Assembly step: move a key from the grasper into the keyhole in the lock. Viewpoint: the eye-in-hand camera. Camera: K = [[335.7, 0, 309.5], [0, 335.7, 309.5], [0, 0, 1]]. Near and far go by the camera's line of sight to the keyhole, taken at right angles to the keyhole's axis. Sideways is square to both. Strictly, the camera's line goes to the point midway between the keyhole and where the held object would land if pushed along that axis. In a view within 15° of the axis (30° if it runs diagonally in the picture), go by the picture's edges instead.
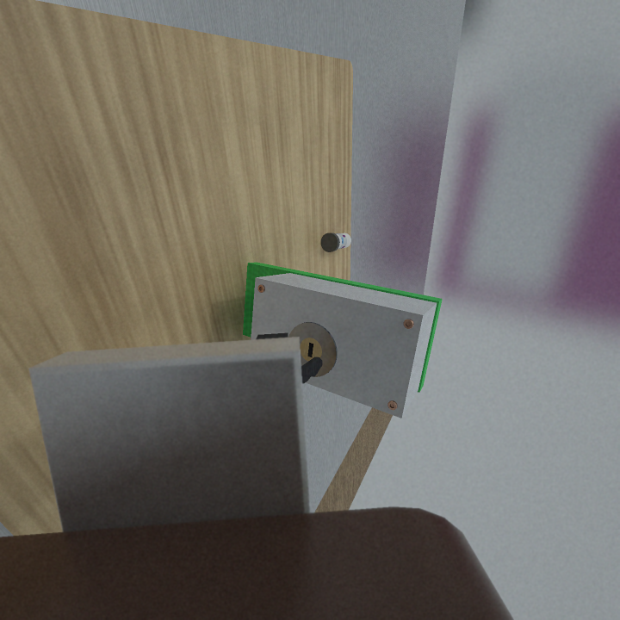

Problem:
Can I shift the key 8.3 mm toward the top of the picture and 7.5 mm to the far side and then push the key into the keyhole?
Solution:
No. Swing the key's rear end 2° toward the top of the picture, pivoting on its tip. Roll it 11° clockwise, as seen from its rear end. Then make that move, and guide it straight in.
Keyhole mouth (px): x=310, y=350
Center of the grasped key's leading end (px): x=320, y=362
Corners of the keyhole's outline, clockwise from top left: x=309, y=342, x=313, y=343, x=312, y=357, x=307, y=356
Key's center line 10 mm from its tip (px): x=311, y=369
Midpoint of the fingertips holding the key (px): x=277, y=390
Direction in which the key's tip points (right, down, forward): [0.47, -0.19, 0.86]
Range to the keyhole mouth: 18.7 cm
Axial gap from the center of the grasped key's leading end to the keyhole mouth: 9.4 mm
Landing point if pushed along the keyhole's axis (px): x=328, y=357
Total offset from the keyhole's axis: 11.2 mm
